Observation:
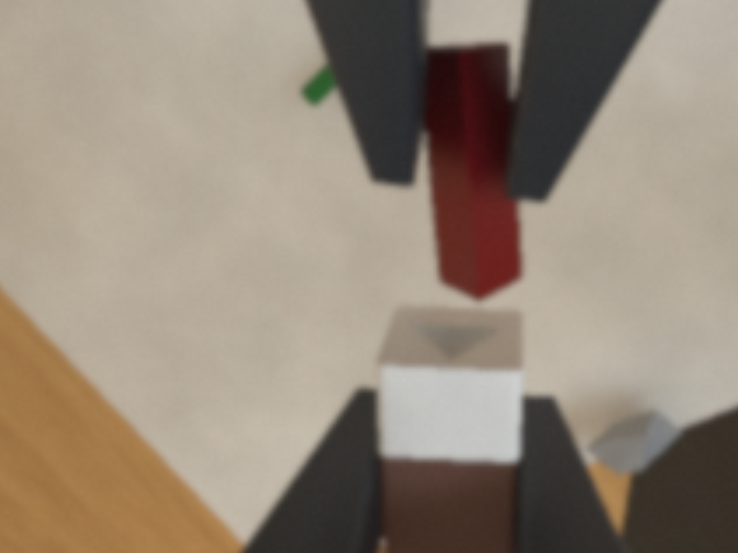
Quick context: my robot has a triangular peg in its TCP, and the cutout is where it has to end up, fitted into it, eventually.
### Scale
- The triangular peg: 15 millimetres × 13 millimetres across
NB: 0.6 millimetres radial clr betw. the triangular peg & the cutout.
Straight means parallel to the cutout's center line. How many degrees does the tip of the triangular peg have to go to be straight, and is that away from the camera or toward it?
4°, away from the camera
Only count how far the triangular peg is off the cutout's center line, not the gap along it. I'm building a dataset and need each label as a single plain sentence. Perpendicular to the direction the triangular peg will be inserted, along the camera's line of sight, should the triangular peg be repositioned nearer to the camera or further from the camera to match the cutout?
It should be repositioned nearer to the camera.
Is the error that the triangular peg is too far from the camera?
Yes
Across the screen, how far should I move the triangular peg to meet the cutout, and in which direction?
4.3 mm to the left
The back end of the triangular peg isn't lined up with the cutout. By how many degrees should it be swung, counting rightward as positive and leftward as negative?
+6°
